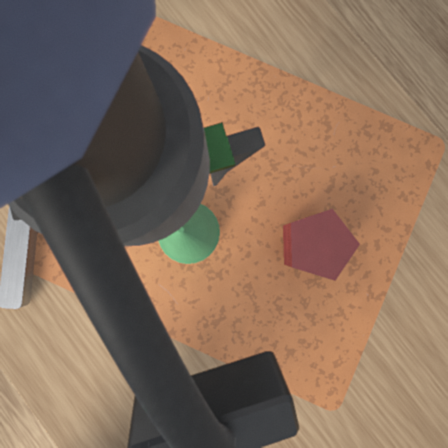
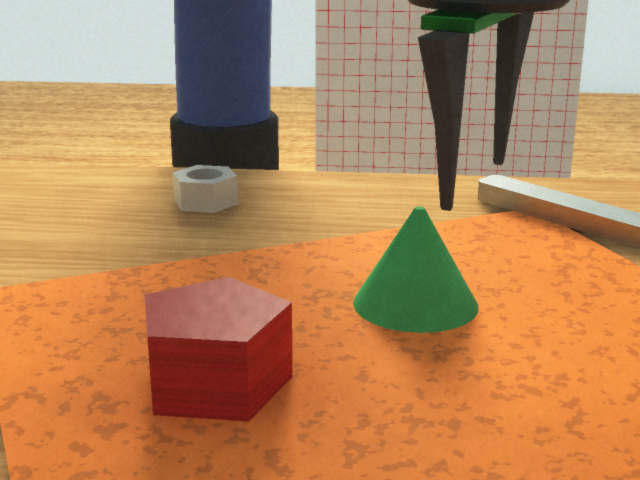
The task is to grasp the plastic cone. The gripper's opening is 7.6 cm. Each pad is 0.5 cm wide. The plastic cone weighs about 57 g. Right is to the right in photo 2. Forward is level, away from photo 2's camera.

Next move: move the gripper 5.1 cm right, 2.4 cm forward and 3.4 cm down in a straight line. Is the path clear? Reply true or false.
true
